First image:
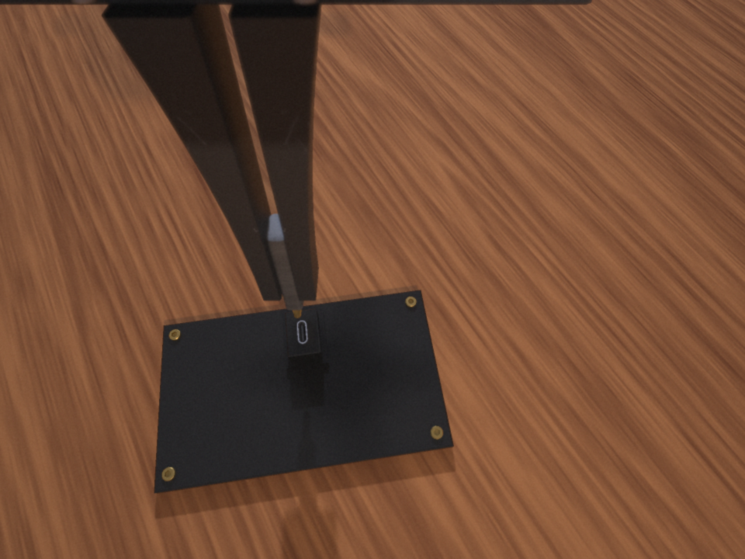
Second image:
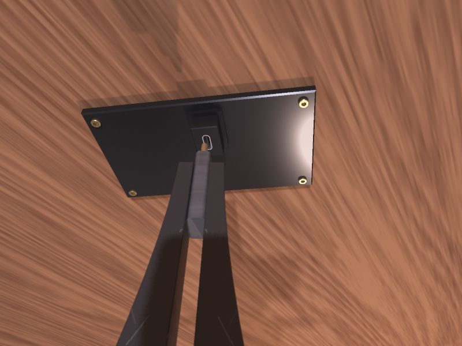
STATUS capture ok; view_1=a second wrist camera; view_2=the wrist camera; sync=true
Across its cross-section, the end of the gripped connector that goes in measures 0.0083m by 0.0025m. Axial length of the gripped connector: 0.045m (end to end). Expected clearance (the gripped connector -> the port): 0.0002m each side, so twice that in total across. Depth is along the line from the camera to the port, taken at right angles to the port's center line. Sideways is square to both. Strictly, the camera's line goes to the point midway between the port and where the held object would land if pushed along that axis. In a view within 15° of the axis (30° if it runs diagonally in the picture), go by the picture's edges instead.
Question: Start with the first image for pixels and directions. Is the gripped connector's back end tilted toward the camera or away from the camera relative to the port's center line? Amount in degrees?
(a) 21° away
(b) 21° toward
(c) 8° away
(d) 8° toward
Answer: c
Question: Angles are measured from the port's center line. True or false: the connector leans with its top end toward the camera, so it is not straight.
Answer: False
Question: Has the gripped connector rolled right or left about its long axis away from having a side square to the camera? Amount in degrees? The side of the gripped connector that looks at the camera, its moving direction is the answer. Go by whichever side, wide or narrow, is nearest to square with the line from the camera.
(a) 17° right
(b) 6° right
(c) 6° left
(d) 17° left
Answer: d
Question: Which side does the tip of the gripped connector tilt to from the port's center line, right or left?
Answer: left
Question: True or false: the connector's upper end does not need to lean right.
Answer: true
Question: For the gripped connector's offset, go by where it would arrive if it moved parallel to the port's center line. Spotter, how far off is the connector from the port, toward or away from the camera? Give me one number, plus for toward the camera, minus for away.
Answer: -5 mm
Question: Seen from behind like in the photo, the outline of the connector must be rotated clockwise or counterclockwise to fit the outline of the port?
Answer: counterclockwise
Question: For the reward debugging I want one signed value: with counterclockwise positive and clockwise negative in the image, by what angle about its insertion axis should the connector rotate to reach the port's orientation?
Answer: 8°
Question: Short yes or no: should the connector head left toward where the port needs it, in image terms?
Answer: Yes
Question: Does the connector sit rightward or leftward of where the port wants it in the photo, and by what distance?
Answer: Rightward, 2 mm
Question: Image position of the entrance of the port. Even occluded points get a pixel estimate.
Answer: [302, 331]
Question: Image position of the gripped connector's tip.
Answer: [298, 308]
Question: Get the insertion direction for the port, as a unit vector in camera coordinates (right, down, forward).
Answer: [0.01, 0.44, 0.90]
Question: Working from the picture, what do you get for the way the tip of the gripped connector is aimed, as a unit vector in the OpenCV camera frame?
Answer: [0.00, 0.58, 0.82]
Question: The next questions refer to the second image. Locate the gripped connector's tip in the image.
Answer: [204, 150]
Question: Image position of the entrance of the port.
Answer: [207, 142]
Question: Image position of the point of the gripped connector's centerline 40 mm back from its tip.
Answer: [197, 217]
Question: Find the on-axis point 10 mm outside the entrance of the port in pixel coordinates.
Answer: [205, 158]
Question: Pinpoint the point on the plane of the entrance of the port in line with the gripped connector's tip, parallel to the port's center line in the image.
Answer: [206, 134]
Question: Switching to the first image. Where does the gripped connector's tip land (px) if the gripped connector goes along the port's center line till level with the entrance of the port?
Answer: [302, 319]
